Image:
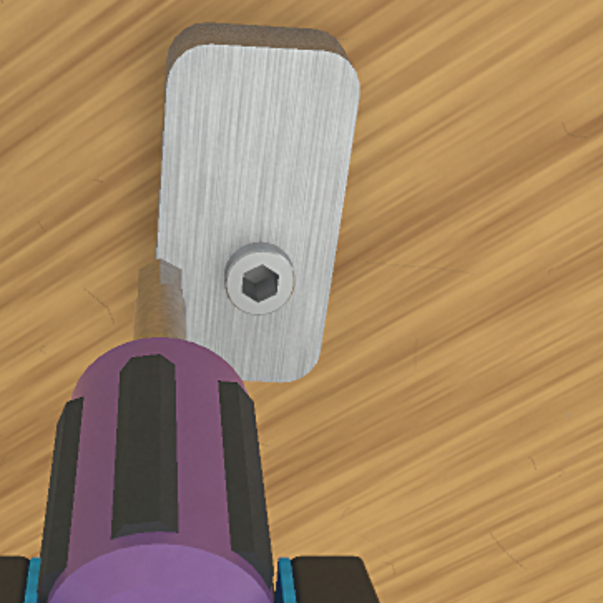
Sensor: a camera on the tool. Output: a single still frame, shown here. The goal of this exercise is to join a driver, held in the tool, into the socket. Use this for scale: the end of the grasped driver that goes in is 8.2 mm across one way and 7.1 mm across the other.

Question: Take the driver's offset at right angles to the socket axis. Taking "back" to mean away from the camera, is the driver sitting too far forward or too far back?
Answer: too far forward
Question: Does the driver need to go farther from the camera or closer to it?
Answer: Farther from the camera, by 21 mm.
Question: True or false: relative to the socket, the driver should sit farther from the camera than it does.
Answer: True
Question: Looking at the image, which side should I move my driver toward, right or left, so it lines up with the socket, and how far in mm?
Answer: Right, 18 mm
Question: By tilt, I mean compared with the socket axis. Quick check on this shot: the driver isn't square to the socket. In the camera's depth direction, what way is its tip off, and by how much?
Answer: Toward the camera, 2°
